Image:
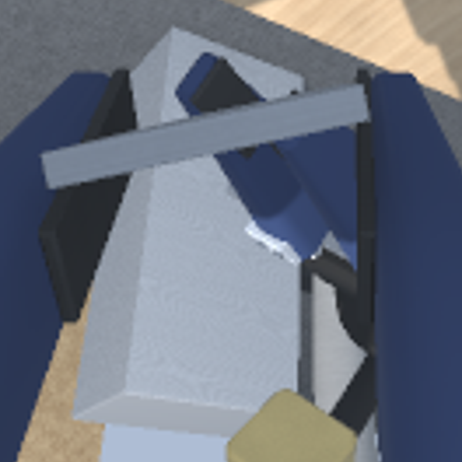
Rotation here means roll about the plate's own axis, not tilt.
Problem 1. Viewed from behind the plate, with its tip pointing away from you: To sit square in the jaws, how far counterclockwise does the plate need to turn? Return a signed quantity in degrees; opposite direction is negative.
-12.1

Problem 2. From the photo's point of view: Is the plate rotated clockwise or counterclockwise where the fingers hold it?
Counterclockwise

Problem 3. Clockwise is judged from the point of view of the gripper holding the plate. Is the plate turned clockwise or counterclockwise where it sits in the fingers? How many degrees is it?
12.1° counterclockwise

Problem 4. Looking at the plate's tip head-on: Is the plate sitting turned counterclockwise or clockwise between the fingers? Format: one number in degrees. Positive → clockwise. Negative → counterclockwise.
12.1
